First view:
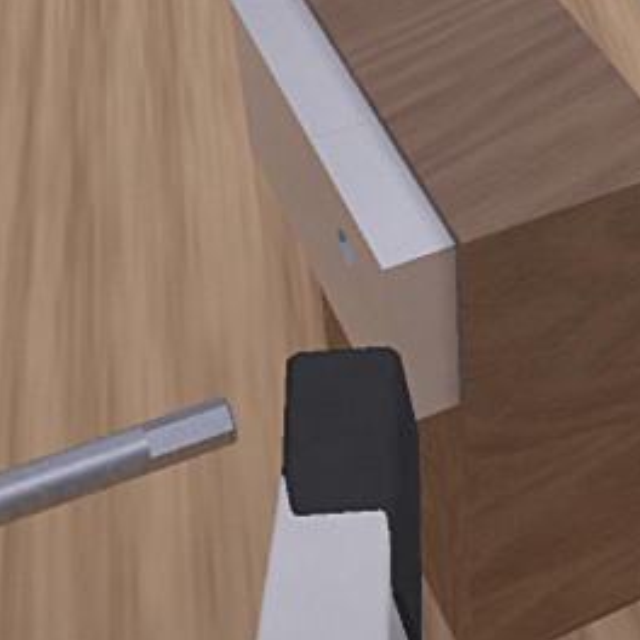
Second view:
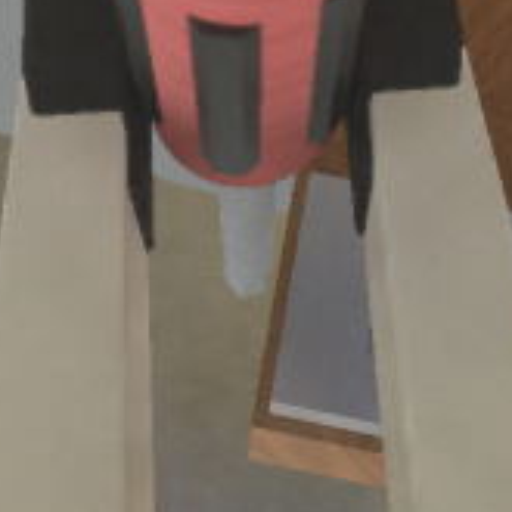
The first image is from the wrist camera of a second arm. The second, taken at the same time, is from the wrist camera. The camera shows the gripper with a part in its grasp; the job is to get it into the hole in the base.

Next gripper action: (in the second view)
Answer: Twist the part 3.8° anticlockwise, as seen from its tail end. Move the part 19 mm to the right and 4 mm toward the bottom of the picture. Then guide it straight in.
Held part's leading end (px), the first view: (230, 418)
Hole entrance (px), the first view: (345, 248)
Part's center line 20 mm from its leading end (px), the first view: (58, 478)
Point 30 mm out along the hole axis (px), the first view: (119, 323)
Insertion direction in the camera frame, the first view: [0.89, -0.27, 0.37]
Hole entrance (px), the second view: (387, 344)
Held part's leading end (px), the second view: (248, 275)
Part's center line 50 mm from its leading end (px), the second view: (246, 171)
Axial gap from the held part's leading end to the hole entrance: 22 mm
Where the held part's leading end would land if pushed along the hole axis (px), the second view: (246, 313)
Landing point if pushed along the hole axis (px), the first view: (403, 355)
